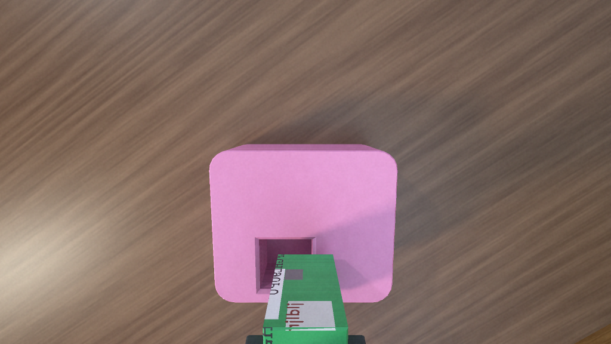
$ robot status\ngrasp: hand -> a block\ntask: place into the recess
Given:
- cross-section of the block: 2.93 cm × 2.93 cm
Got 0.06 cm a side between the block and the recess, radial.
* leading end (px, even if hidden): [305, 279]
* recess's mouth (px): [285, 266]
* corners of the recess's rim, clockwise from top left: [258, 240], [312, 240], [312, 290], [259, 290]
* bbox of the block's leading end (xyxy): [279, 254, 331, 302]
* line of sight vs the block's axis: 29°
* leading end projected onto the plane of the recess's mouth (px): [305, 272]
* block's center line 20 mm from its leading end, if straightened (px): [305, 300]
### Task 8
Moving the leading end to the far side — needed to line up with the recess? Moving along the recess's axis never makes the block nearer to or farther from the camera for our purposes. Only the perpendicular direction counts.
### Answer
no
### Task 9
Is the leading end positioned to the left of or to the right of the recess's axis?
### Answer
right
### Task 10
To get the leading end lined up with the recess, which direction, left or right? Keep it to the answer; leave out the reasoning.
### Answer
left
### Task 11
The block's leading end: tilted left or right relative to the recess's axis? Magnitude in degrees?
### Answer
0°
